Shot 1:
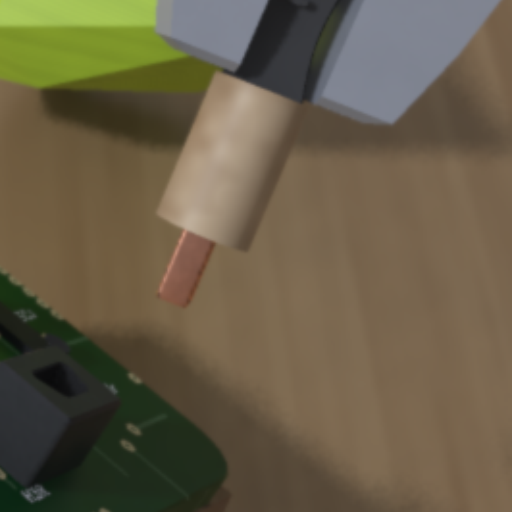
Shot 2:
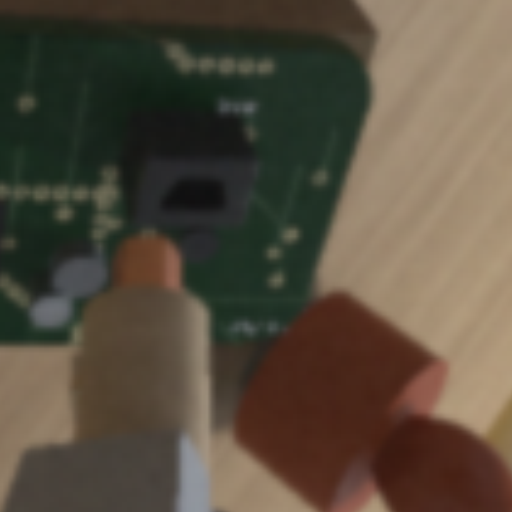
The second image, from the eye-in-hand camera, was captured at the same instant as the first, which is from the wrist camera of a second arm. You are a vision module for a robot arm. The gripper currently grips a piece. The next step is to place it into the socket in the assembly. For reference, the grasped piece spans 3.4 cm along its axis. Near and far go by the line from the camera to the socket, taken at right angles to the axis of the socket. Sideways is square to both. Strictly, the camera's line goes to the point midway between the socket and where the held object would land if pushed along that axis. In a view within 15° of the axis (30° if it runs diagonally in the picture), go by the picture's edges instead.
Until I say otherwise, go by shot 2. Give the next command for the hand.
Swing the piece's back end 14° right and 8° to the near side, pivoting on its tip. Turn it 14° clockwise, as seen from its back end. Move the piece 6 mm right and 5 mm to the far side. Then guide it straight in.
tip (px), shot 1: (172, 300)
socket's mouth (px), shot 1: (62, 380)
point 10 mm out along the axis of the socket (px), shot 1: (118, 294)
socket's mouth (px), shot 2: (195, 195)
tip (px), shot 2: (146, 246)
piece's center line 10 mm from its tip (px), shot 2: (143, 350)
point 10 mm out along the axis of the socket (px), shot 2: (219, 267)
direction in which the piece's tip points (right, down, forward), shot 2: [0.01, -0.70, 0.71]
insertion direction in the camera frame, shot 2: [-0.19, -0.54, 0.82]
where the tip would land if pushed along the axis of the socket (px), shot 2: (126, 172)
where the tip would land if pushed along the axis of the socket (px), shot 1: (116, 385)

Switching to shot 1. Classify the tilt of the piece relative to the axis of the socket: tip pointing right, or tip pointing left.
right

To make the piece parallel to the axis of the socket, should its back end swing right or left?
right
